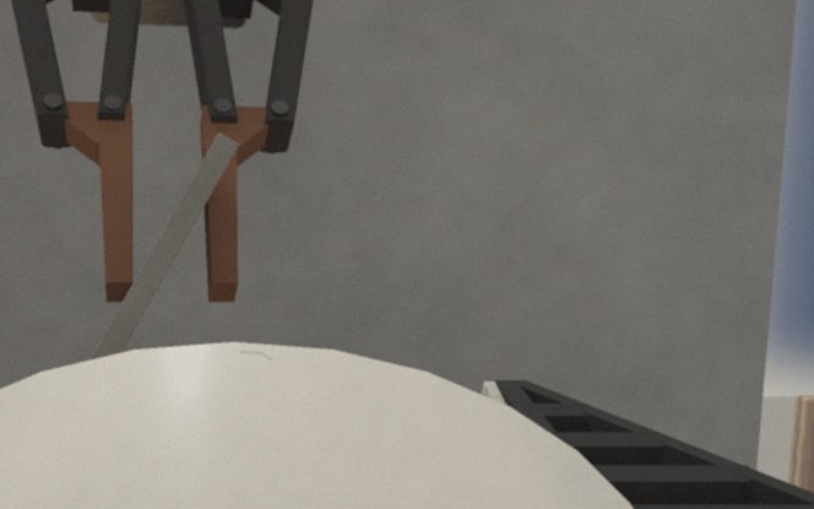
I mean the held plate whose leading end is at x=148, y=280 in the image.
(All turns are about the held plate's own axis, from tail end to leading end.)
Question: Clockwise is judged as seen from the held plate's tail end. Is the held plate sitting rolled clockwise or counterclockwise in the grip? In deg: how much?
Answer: 29° counterclockwise

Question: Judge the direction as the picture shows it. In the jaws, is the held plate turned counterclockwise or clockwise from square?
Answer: Clockwise

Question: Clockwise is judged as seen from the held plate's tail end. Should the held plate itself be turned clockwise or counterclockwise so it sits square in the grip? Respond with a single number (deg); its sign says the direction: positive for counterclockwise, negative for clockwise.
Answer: -29
